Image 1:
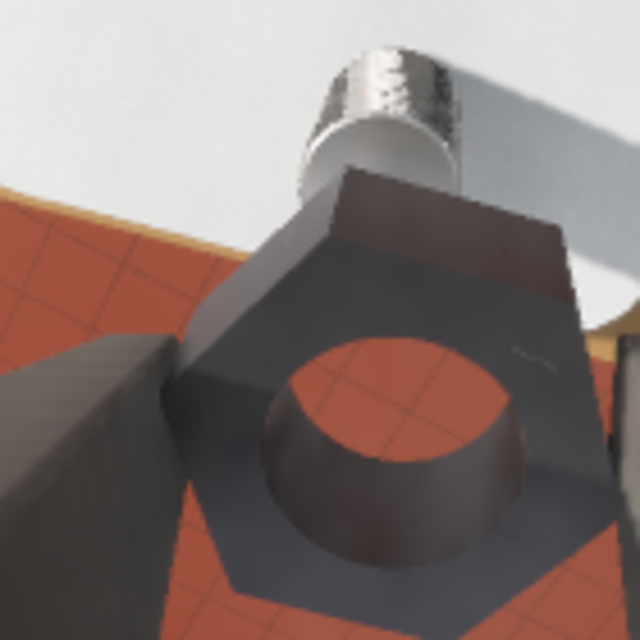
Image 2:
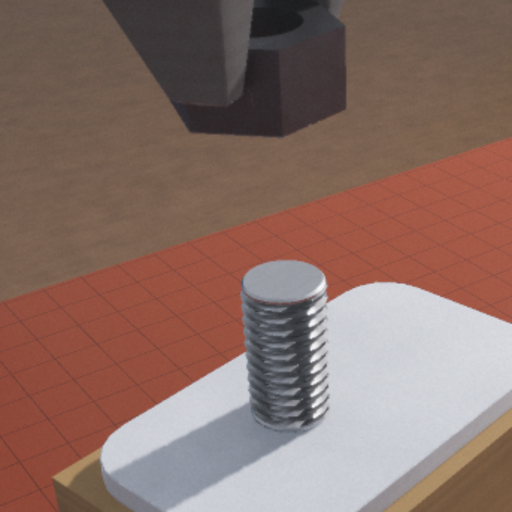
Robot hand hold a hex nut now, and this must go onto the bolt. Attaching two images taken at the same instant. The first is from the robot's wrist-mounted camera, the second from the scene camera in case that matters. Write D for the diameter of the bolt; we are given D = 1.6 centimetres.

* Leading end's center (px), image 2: (256, 106)
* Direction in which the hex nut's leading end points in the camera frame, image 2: [0.03, 0.84, 0.55]
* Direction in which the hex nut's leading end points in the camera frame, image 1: [0.00, -0.47, 0.88]
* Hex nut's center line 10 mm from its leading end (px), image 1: (395, 430)
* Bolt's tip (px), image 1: (379, 191)
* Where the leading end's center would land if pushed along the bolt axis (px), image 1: (415, 203)
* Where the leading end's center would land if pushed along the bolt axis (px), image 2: (268, 286)

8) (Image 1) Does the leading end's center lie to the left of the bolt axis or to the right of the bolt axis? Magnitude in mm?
3.6 mm right
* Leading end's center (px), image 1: (401, 360)
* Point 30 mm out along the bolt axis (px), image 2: (274, 120)
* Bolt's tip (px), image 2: (283, 279)
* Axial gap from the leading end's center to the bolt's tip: 33.5 mm
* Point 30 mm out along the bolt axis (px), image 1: (356, 324)
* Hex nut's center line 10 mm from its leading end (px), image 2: (253, 45)

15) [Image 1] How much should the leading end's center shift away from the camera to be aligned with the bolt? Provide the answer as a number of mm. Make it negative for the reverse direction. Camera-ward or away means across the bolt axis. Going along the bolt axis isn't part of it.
-0.7

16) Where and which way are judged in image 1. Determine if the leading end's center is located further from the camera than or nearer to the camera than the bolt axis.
Further

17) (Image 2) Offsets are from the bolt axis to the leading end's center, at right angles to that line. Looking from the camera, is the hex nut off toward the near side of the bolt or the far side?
Near side

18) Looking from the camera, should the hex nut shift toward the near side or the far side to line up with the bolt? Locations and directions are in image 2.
Far side
